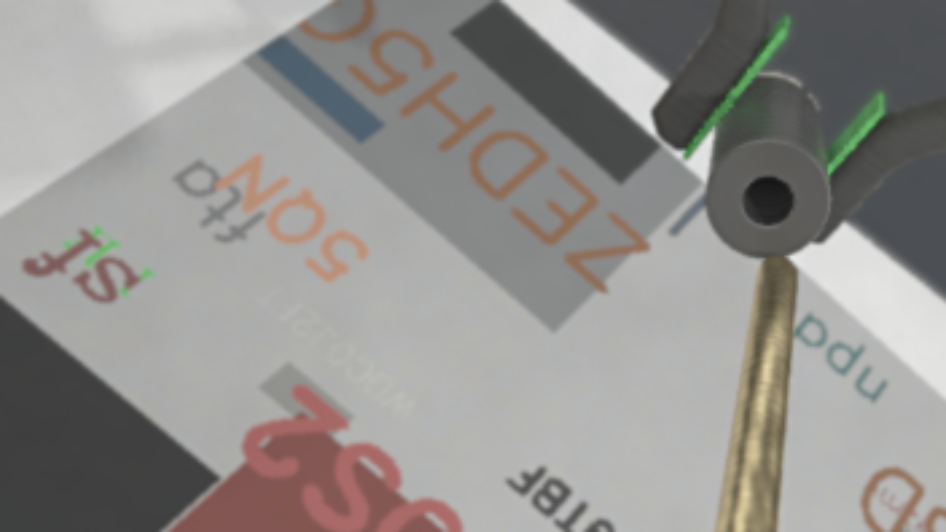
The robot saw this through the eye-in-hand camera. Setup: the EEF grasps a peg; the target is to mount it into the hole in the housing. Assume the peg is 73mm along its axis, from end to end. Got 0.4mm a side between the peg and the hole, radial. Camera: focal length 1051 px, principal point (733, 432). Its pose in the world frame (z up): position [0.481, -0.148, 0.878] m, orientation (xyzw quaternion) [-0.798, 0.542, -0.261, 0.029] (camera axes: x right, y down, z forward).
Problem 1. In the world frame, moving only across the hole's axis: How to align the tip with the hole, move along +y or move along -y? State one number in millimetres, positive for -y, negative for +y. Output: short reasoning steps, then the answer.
Move right ≈ -1.2 mm, along [0.26, -0.87, 0.42]
Move to the far side ≈ -9.9 mm, along [-0.46, -0.50, -0.73]
y: -1.2 × -0.87 + -9.9 × -0.5 = 6.0 mm
Answer: -6.0

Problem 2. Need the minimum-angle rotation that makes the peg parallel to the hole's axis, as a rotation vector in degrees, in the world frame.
[2, 1, 3]

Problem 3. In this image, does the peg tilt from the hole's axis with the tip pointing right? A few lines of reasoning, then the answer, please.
Tip at (777, 275)
50 mm back along its center line: (751, 493)
If it were straight, that would be at (781, 497)
The difference has a component of 29.9 px left
At about 10.61 px/mm, that's 29.9 / 10.61 = 2.8 mm
Its back end leans asin(2.8 / 50) = 3° that way, so its tip points right
Answer: yes

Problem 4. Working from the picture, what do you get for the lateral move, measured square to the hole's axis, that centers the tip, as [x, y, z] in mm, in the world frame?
[4.3, 6.0, 6.8]

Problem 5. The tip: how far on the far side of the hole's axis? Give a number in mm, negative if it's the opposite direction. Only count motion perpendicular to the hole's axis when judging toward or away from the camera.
9.9

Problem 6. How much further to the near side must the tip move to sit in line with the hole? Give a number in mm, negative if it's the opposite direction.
9.9
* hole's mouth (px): (767, 202)
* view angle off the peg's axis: 24°
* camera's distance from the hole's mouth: 14.0 cm
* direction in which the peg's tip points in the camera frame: [0.08, -0.54, 0.84]
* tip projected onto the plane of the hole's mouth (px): (777, 272)
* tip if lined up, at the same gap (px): (767, 205)
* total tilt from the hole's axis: 3°
